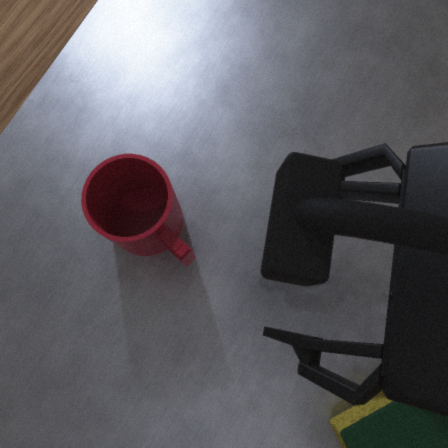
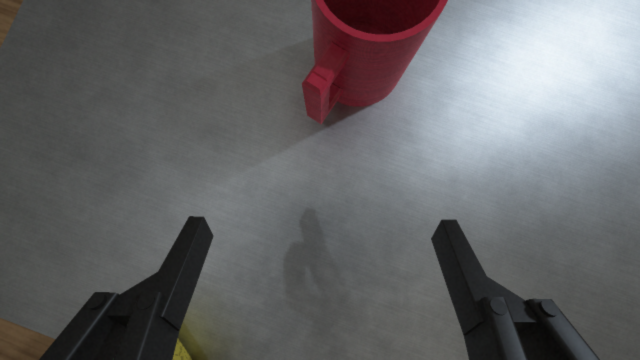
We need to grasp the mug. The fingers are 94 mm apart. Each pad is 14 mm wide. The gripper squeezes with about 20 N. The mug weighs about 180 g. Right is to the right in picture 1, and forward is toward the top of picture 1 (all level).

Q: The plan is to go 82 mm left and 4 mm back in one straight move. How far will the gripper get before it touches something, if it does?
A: All the way
